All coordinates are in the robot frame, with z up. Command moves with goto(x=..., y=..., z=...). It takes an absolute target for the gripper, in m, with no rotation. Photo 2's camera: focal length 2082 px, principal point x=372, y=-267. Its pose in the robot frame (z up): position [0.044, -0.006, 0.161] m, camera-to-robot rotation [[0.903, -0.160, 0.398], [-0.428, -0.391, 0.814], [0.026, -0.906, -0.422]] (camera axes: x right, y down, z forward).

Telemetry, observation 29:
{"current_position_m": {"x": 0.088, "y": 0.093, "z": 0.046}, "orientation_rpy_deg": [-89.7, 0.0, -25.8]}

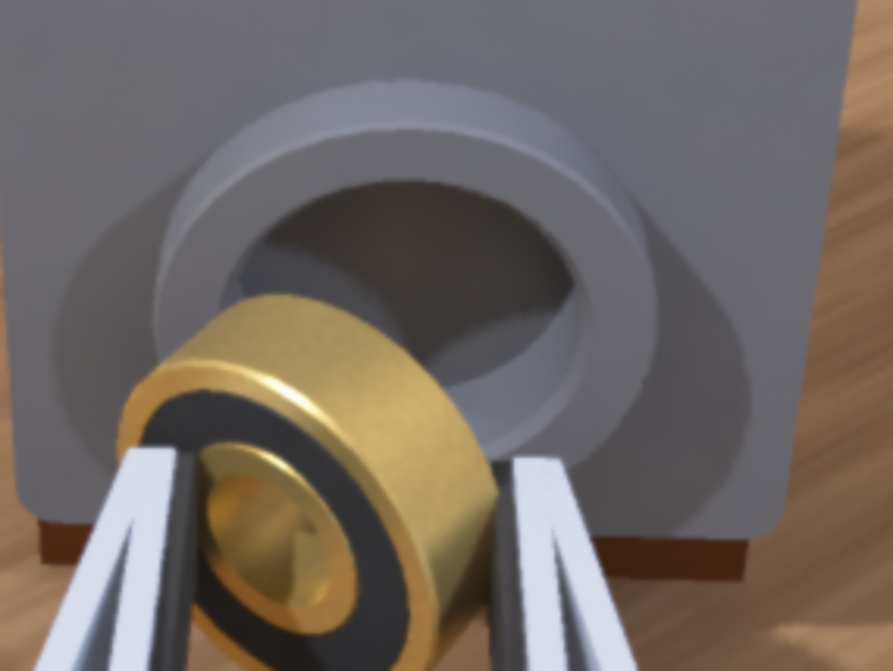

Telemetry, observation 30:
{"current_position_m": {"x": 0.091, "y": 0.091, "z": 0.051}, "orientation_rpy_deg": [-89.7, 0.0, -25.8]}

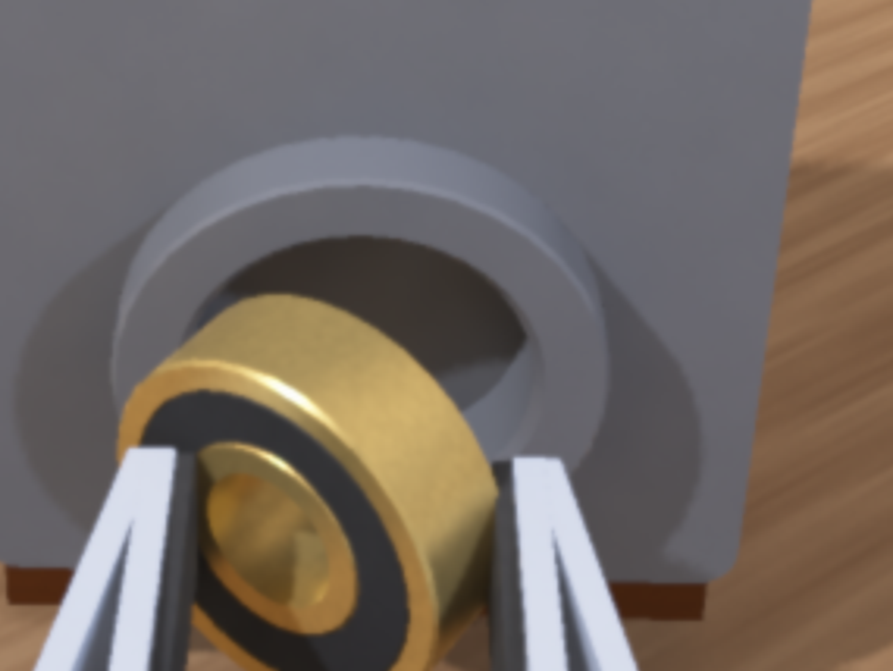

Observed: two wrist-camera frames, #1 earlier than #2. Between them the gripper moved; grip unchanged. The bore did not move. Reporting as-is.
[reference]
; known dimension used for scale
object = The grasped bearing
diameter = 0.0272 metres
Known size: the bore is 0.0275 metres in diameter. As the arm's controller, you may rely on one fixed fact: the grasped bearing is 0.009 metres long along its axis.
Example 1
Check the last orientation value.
[-89.7, 0.0, -25.8]

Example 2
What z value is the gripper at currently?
0.051

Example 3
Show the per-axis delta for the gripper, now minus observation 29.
{"x": 0.003, "y": -0.002, "z": 0.005}

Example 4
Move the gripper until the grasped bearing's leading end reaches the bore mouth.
goto(x=0.099, y=0.104, z=0.045)
